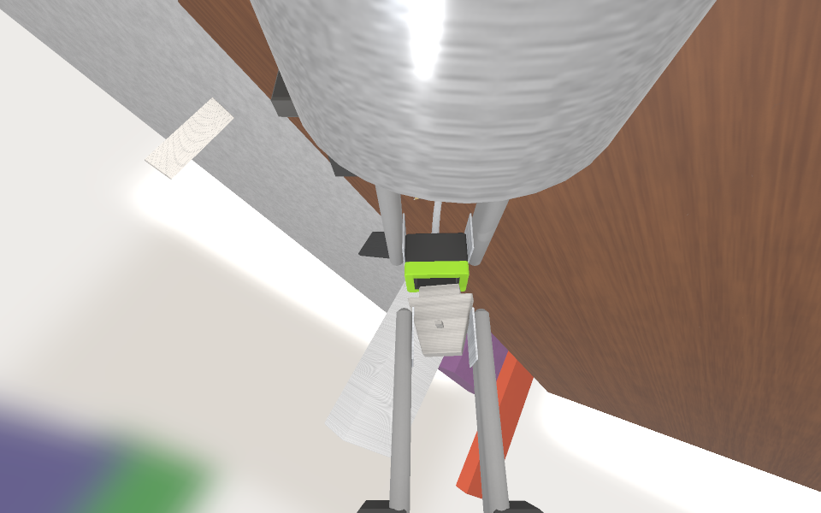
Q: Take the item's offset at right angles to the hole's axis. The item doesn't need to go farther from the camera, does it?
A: No, it doesn't.

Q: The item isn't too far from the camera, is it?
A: Yes, it is.

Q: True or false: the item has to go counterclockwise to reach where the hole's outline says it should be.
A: False.

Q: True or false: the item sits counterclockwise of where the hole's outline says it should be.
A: True.

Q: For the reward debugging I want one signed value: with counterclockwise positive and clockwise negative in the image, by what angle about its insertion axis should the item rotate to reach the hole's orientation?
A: -9°

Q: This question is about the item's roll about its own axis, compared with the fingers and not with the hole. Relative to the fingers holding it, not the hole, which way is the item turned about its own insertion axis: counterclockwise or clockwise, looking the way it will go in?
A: Counterclockwise

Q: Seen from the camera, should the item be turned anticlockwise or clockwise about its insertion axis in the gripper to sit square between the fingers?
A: Clockwise

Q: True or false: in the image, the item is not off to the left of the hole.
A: True

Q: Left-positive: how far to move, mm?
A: 2 mm
